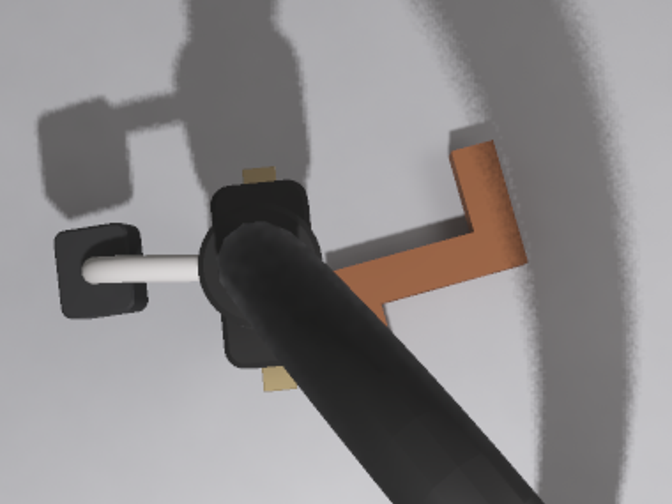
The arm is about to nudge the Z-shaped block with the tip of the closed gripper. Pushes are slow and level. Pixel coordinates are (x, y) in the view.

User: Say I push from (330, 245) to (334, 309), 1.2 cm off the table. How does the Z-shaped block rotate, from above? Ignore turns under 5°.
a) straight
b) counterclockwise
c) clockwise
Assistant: b
